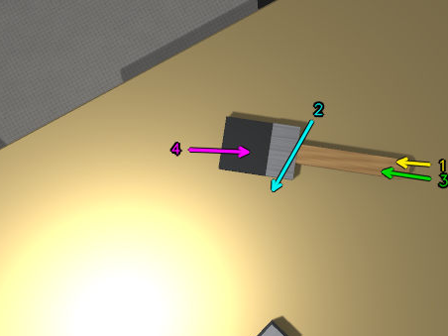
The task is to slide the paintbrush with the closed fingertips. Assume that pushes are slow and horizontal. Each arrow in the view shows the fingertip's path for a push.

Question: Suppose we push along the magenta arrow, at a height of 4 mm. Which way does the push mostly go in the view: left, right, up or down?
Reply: right

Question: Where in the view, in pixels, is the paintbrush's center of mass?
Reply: (295, 153)

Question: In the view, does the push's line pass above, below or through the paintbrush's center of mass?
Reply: Through it

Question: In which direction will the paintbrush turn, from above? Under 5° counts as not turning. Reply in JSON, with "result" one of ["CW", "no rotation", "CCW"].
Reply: {"result": "no rotation"}
